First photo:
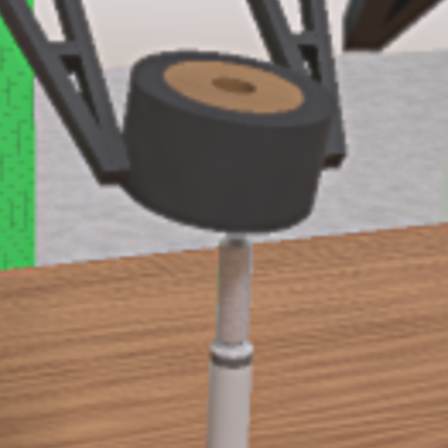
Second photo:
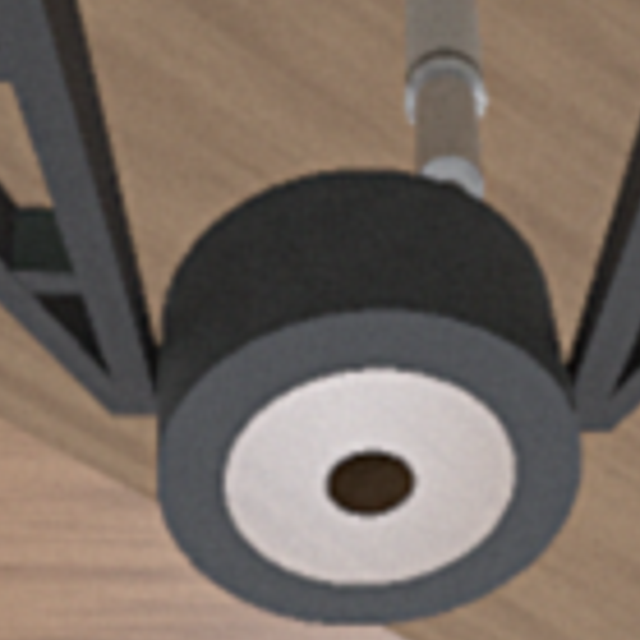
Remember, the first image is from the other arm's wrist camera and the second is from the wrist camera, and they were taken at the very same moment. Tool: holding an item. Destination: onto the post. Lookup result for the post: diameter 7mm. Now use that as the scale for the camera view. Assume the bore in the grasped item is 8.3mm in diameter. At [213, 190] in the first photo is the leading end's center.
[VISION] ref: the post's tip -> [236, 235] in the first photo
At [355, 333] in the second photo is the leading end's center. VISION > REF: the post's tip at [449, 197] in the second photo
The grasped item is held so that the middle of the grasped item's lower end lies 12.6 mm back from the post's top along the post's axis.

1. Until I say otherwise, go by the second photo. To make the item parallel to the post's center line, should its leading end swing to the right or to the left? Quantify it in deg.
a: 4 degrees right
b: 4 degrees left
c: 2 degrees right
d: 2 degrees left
a
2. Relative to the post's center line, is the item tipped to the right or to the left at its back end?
right
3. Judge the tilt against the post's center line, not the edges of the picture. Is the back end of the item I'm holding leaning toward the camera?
No.
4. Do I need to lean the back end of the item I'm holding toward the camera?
Yes.
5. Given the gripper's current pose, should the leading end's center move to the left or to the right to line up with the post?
right
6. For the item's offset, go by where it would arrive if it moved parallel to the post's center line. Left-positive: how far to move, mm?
-9.1 mm
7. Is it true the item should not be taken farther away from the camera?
Yes
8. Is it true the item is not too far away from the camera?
No
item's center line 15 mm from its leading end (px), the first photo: [227, 117]
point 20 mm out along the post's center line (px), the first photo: [241, 138]
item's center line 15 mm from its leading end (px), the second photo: [365, 437]
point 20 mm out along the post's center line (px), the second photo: [453, 295]
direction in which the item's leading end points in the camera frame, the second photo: [-0.05, -0.76, 0.64]
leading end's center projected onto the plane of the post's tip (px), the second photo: [358, 271]
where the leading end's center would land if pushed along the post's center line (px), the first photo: [211, 253]
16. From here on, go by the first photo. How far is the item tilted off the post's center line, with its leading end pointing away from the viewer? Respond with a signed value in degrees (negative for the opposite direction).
6
